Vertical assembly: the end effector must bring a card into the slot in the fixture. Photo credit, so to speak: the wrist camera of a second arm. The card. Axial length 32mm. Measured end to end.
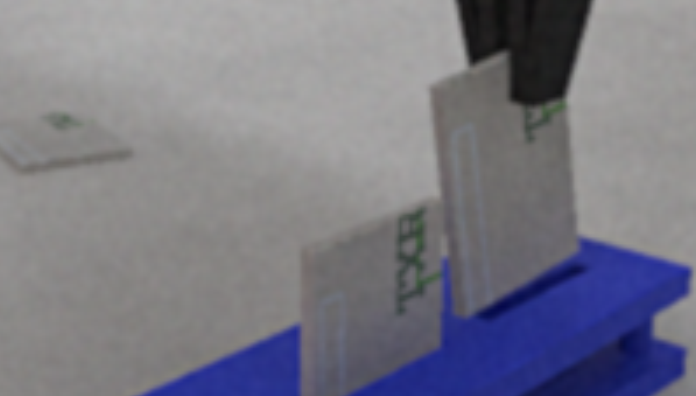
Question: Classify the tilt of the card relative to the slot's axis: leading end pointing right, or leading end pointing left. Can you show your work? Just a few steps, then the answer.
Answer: Leading end at (518, 282)
30 mm back along its center line: (498, 72)
If it were straight, that would be at (526, 68)
The difference has a component of 27.3 px left
At about 7.7 px/mm, that's 27.3 / 7.7 = 3.5 mm
Its tail end leans asin(3.5 / 30) = 7° that way, so its leading end points right
Answer: Right
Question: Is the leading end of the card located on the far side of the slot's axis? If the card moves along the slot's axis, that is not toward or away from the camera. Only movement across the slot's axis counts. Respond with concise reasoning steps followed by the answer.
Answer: Leading end at (518, 282), slot at (532, 289)
Gap along the axis ≈ 2.9 mm
Pushed straight in, it lands at (518, 302)
Its miss has a component of 13.8 px towards the camera
Scale that way ≈ 2.83 px/mm
Offset = 13.8 / 2.83 = 4.9 mm
Answer: No
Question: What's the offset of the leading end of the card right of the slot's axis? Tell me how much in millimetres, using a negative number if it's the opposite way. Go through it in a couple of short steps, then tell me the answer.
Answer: Leading end at (518, 282), slot at (532, 289)
Gap along the axis ≈ 2.9 mm
Pushed straight in, it lands at (518, 302)
Its miss has a component of 14.1 px left
Scale that way ≈ 7.3 px/mm
Offset = 14.1 / 7.3 = 1.9 mm
Answer: -1.9
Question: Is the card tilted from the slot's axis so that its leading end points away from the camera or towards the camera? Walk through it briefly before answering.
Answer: Leading end at (518, 282)
30 mm back along its center line: (498, 72)
If it were straight, that would be at (526, 68)
The difference has a component of 3.6 px towards the camera
At about 1.94 px/mm, that's 3.6 / 1.94 = 1.9 mm
Its tail end leans asin(1.9 / 30) = 4° that way, so its leading end points away from the camera
Answer: Away
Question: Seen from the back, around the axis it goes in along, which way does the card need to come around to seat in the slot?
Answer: Counterclockwise
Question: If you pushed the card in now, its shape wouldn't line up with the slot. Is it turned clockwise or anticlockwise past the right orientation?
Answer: It's turned clockwise past it.
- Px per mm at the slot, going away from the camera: 2.8
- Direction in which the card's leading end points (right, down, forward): [0.11, 0.95, 0.31]
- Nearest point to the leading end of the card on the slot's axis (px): (533, 270)
